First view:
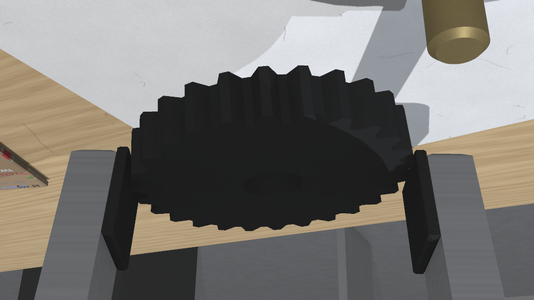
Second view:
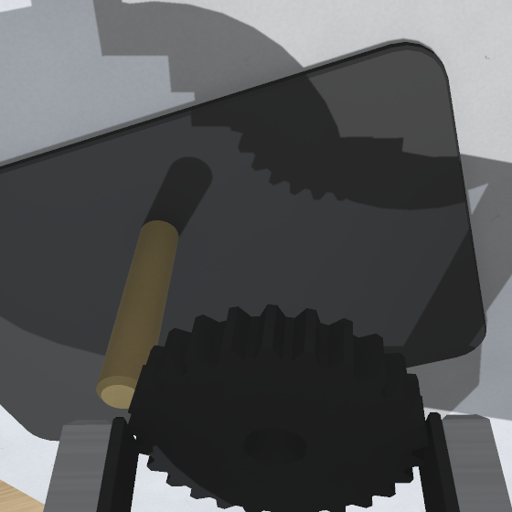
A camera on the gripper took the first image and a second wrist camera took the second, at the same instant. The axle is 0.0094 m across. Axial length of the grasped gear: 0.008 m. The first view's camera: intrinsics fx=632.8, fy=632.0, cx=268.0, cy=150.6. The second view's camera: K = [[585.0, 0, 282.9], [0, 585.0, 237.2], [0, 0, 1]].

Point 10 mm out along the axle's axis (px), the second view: (109, 446)
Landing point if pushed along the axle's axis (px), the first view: (270, 88)
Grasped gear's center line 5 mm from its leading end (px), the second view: (276, 431)
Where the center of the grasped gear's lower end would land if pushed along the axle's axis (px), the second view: (278, 353)
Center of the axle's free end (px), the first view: (459, 51)
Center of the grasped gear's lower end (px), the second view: (279, 403)
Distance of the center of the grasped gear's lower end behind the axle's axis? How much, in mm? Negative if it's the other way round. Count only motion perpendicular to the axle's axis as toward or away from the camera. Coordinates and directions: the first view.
6.6
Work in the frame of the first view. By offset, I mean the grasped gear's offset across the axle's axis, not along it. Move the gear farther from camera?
No
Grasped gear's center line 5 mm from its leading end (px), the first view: (272, 169)
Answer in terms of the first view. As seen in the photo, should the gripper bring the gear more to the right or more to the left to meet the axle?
It should bring it more to the right.
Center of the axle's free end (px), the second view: (120, 397)
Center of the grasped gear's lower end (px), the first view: (269, 141)
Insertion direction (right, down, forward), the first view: [0.01, -0.90, 0.44]
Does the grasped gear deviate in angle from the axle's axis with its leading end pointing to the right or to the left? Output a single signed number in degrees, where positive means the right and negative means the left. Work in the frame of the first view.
-5.1
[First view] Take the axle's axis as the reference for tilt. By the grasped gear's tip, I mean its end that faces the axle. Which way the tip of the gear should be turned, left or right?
It should be turned to the right.
